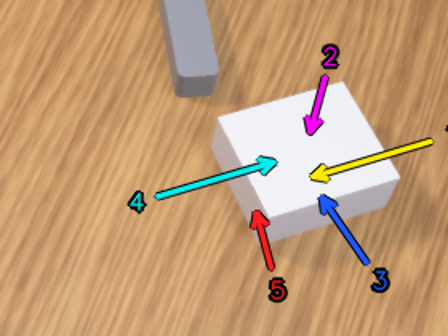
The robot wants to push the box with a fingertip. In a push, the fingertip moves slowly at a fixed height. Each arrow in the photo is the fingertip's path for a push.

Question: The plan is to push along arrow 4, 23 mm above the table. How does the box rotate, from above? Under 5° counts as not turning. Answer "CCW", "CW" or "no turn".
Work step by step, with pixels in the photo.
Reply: The push goes from [157, 196] to [273, 162].
In the photo, it goes mostly right.
The center of mass is at [301, 162]. Projected to the push's height, it's at [305, 152].
The push's line passes through the center of mass.
Pushing right, through the center of mass, slides it with almost no turn.
Answer: no turn
